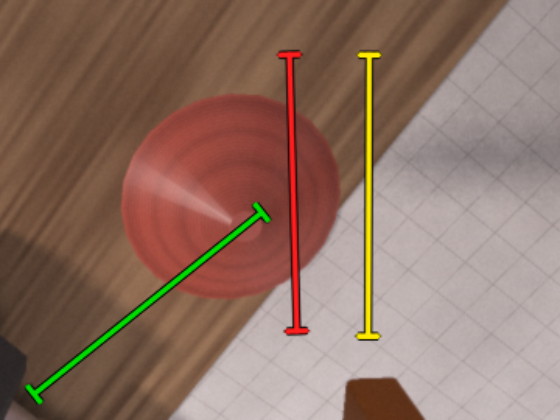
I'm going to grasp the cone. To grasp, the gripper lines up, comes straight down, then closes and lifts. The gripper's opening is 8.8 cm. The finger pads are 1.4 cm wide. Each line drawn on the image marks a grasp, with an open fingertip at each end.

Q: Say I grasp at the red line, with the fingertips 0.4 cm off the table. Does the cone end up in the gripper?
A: No
